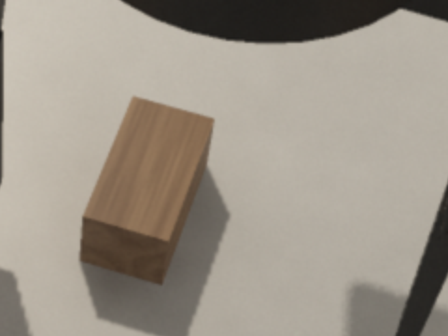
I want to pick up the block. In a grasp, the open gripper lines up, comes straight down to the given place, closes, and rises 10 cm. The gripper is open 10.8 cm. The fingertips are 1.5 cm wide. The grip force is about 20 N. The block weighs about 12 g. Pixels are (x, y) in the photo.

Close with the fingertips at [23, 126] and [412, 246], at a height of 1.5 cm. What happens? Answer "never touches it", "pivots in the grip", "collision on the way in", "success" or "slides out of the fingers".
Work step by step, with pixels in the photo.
Way in: clear.
The fingers overlap it by 0.5 cm from their tips.
Width at the pads: 2.3 cm
Once gripped, the pads press on it head-on.
Weight: about 12 g
Center of mass: [147, 189], 0.4 cm horizontally from the middle of where it's gripped
The pads can hold that.
Answer: success
